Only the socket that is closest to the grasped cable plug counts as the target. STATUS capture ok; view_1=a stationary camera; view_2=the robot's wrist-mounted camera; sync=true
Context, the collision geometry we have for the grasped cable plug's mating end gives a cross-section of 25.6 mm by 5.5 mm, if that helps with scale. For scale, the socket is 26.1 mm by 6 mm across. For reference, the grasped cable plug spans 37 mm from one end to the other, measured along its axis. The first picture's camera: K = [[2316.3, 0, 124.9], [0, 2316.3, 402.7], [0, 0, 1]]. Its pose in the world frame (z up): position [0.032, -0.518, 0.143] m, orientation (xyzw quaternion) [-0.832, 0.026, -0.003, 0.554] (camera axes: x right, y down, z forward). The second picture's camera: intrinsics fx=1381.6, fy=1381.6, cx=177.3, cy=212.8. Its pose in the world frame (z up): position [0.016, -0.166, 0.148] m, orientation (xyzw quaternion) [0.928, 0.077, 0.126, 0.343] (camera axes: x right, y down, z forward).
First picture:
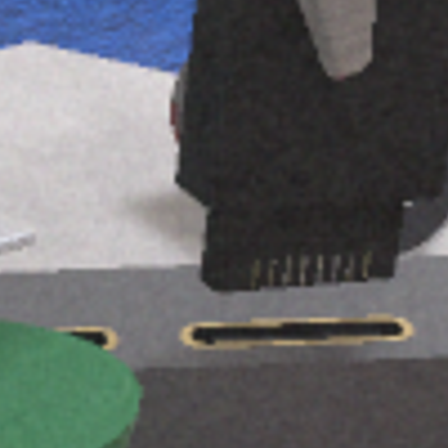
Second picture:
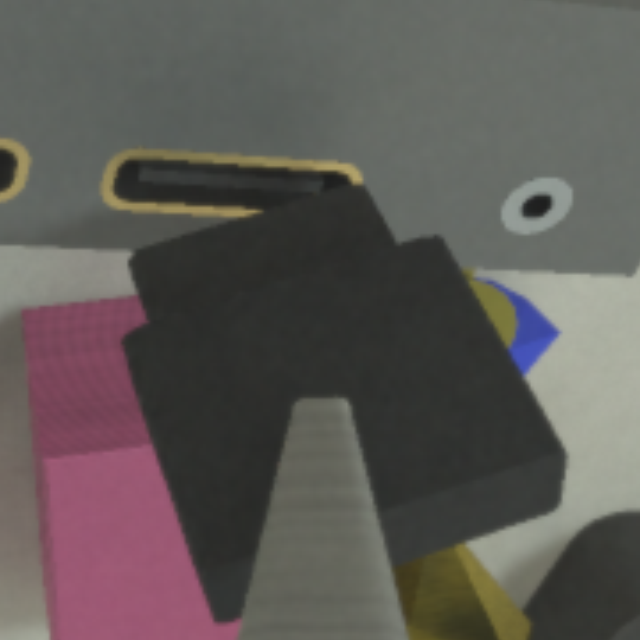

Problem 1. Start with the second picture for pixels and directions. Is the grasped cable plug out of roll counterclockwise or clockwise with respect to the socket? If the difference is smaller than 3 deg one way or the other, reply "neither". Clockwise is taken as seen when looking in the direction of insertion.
counterclockwise
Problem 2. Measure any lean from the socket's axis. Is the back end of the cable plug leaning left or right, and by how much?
Right, 5°
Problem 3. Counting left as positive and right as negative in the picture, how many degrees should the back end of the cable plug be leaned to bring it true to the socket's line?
5°
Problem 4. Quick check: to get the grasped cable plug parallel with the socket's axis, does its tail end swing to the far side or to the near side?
near side
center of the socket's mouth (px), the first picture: x=297, y=332
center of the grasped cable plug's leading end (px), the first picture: x=298, y=278
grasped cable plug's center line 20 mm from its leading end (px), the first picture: x=319, y=121
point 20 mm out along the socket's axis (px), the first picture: x=298, y=175
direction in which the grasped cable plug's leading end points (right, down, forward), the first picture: [-0.10, 0.90, 0.42]
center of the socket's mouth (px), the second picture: x=234, y=186
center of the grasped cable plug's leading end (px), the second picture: x=248, y=231
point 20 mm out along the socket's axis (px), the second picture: x=278, y=321
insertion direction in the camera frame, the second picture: [-0.18, -0.66, 0.73]
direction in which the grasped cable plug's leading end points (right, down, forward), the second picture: [-0.28, -0.69, 0.67]
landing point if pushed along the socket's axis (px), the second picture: x=234, y=187
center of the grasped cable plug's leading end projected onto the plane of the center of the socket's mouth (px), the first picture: x=297, y=332
